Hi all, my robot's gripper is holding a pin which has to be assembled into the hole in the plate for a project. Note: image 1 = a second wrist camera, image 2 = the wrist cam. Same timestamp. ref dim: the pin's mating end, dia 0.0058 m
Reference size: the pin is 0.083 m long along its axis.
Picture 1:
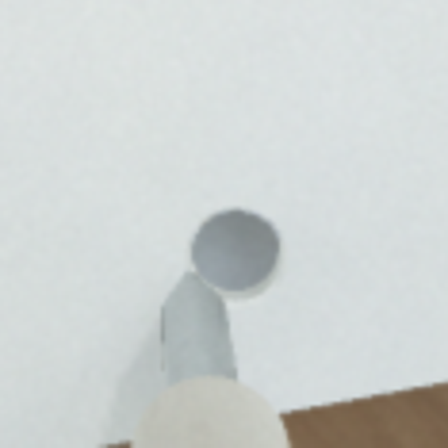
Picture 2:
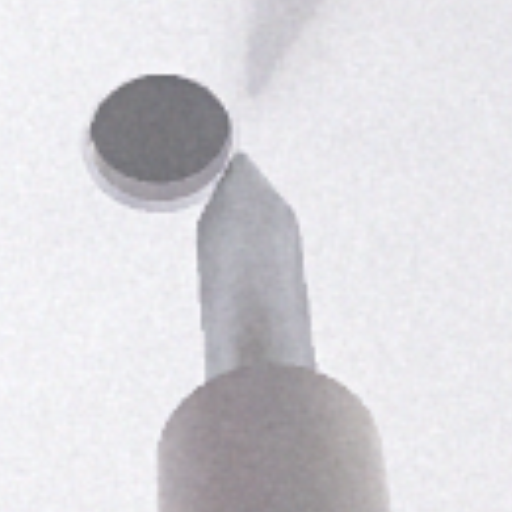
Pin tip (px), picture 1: x=189, y=274
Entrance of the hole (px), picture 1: x=236, y=258
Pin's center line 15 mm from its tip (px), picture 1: x=197, y=351
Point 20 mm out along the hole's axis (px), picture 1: x=255, y=359
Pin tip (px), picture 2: x=240, y=157
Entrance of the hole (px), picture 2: x=160, y=142
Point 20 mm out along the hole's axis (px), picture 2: x=170, y=323
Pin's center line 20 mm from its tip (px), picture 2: x=258, y=342
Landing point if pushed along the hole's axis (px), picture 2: x=238, y=134
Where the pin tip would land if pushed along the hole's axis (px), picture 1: x=187, y=262
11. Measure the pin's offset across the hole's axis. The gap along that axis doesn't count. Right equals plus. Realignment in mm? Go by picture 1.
4.5 mm
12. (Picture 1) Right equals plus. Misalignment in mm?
-4.5 mm
